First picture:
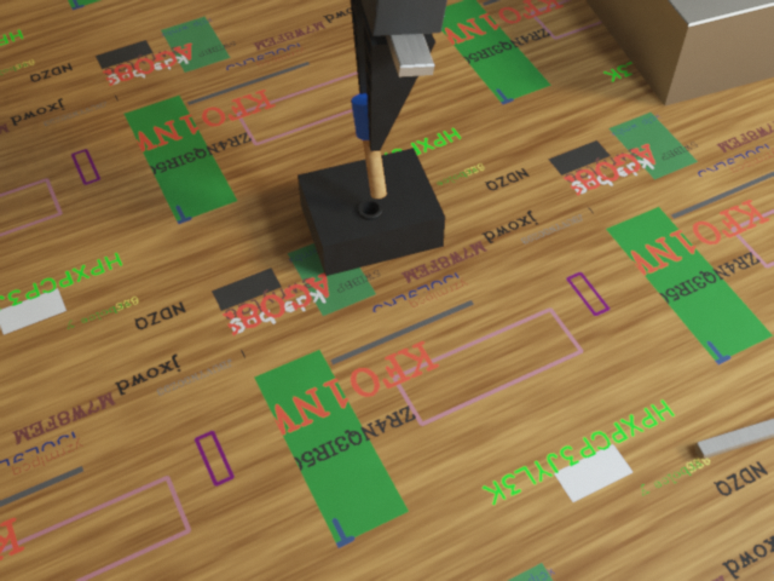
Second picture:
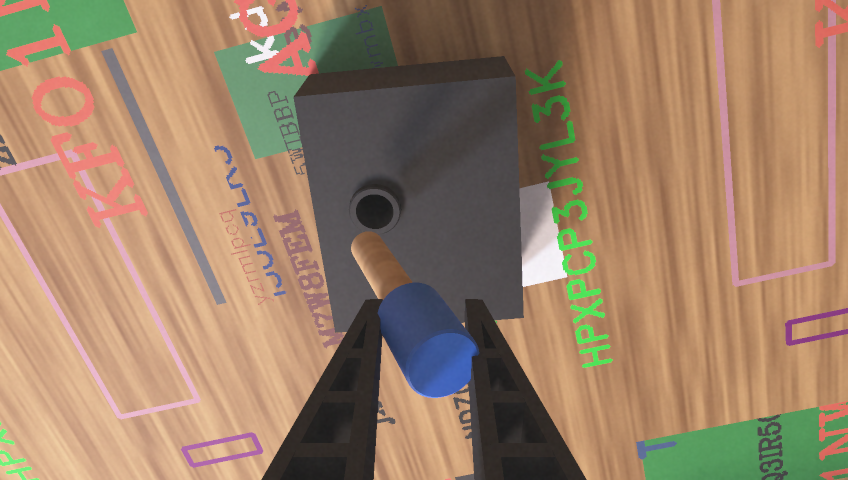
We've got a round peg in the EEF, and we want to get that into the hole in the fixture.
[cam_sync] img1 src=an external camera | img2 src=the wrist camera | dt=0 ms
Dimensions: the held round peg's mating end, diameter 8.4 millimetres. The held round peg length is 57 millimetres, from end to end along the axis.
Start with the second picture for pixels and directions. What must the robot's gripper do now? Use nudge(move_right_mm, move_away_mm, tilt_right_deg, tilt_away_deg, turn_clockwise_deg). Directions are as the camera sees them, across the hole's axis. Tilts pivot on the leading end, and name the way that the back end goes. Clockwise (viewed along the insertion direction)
nudge(0.4, -4.8, -17, 6, 0)
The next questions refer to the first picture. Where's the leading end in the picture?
[378, 194]
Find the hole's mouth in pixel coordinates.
[370, 208]
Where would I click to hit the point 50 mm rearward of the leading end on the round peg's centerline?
[366, 111]
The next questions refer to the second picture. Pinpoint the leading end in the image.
[367, 246]
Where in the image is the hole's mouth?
[374, 211]
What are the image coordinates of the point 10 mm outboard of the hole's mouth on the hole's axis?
[372, 227]
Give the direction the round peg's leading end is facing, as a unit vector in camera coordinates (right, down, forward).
[-0.32, -0.37, 0.88]
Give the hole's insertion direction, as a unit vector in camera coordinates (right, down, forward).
[0.00, -0.43, 0.90]
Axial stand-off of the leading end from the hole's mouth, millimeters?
12 mm
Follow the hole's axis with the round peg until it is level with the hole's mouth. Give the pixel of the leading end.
[370, 227]
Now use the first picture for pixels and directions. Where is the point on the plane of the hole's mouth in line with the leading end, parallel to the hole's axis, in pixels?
[378, 208]
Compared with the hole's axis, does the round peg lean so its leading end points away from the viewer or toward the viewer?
Toward
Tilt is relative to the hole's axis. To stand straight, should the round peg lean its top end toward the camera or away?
toward
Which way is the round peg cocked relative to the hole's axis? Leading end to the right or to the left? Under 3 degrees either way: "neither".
Right
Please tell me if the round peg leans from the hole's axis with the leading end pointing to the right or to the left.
Right
